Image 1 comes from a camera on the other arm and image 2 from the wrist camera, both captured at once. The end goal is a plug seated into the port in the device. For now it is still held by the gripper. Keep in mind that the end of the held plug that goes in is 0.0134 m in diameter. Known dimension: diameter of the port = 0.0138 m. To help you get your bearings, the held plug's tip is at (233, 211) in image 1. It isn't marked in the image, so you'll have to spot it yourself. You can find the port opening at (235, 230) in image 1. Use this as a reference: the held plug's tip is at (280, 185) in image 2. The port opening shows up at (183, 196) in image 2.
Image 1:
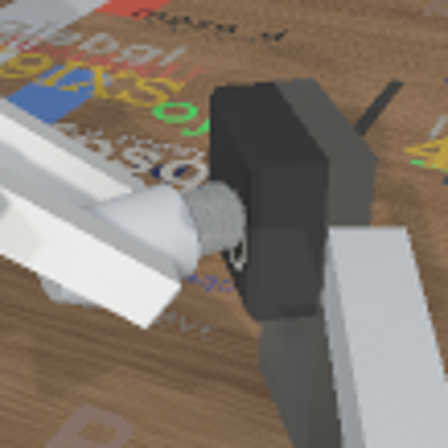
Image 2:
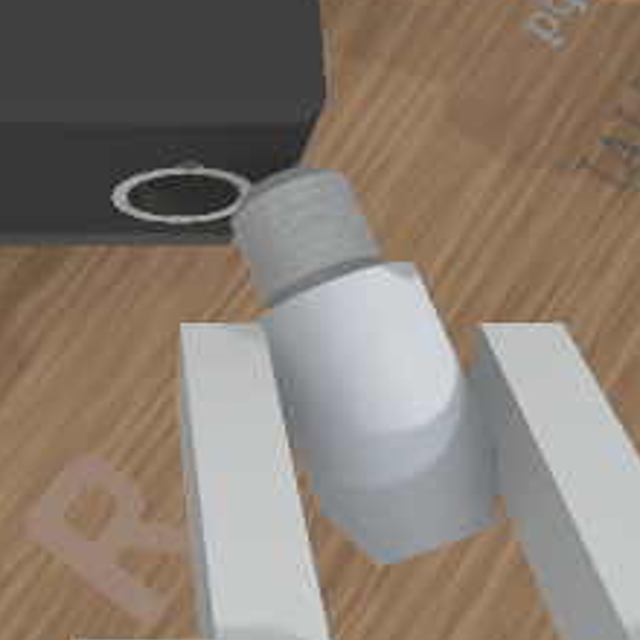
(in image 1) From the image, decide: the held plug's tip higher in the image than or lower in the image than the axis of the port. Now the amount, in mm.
4.1 mm higher
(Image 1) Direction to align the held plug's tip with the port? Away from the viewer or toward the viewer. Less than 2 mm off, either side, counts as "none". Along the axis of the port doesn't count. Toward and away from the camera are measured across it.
Away
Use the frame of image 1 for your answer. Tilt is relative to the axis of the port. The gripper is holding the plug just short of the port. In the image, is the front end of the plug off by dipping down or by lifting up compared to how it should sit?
up
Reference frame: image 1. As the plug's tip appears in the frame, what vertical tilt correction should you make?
Tip tilted down
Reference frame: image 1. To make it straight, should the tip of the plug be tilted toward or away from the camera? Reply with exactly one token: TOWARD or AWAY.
TOWARD
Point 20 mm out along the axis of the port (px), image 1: (143, 239)
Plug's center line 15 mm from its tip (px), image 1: (169, 231)
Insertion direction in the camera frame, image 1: [0.98, -0.08, 0.19]
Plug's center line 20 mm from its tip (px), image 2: (352, 351)
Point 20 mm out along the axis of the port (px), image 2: (188, 357)
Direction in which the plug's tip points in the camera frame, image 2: [-0.33, -0.90, 0.29]
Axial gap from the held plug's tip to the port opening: 3.1 mm
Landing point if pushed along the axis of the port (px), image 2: (279, 159)
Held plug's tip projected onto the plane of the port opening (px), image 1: (248, 210)
